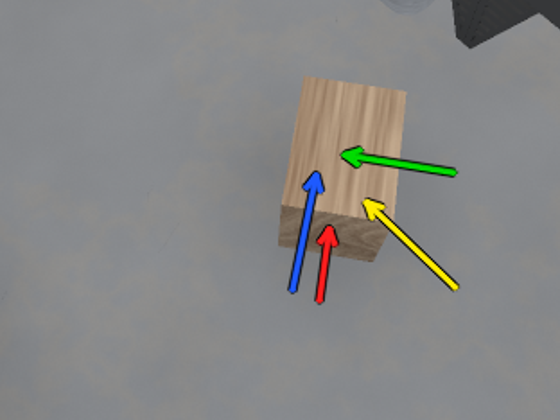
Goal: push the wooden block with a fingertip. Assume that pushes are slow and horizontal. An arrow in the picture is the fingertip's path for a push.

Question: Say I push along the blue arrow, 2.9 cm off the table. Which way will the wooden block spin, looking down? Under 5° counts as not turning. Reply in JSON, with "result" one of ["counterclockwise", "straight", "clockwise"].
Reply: {"result": "clockwise"}
